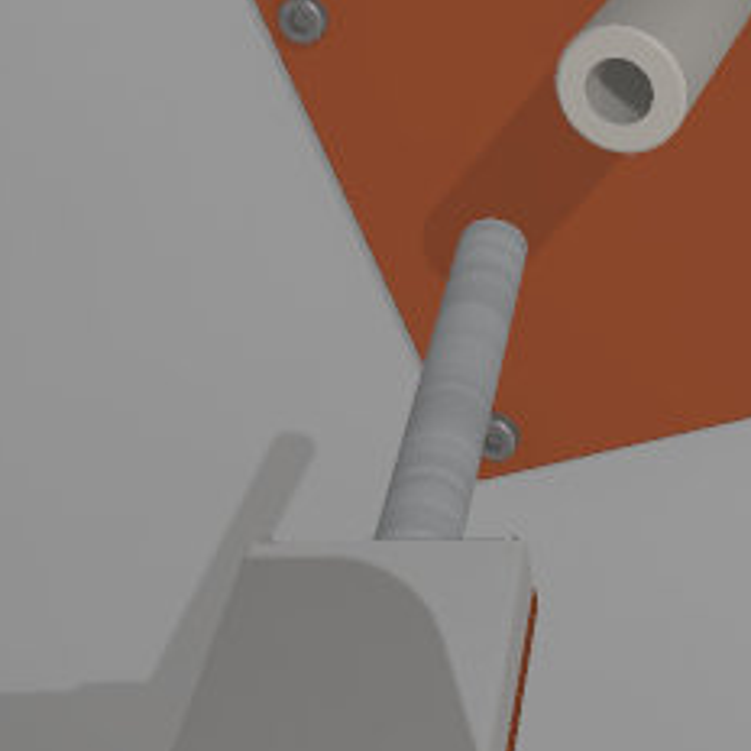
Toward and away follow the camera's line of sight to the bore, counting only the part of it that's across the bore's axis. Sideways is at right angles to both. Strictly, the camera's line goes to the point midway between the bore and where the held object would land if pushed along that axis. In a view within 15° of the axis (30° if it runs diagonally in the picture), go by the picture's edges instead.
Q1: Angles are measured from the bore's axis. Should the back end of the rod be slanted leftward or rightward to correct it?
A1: It should be slanted leftward.
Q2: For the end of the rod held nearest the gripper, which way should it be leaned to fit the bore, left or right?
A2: left
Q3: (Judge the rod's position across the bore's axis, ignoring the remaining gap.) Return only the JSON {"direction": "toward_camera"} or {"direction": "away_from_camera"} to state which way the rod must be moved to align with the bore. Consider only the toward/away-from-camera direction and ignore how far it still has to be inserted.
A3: {"direction": "toward_camera"}
